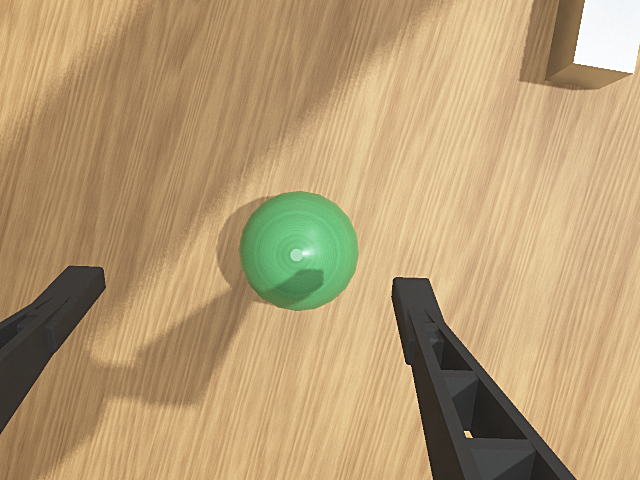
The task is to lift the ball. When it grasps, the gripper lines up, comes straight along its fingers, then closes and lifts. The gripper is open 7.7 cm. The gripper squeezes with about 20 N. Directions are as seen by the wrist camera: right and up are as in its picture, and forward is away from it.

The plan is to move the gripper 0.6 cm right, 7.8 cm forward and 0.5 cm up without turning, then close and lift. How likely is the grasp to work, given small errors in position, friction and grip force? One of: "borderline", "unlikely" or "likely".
likely

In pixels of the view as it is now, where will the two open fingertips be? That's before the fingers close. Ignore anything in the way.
[193, 251] and [383, 258]

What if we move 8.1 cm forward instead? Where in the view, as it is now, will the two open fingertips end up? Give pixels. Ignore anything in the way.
[179, 264] and [367, 271]

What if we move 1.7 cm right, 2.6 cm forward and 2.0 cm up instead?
[191, 208] and [436, 217]

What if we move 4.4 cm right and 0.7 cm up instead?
[269, 251] and [555, 261]

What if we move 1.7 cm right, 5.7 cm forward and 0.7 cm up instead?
[210, 247] and [419, 254]

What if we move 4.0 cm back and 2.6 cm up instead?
[31, 160] and [416, 173]

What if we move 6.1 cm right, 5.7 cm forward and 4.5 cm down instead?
[328, 390] and [537, 397]

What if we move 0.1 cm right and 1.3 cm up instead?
[107, 231] and [393, 241]
